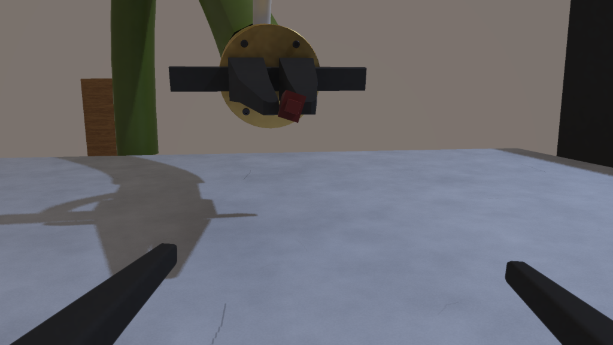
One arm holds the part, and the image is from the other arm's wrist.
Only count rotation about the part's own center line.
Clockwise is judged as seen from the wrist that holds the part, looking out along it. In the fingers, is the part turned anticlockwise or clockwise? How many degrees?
anticlockwise, 18 deg
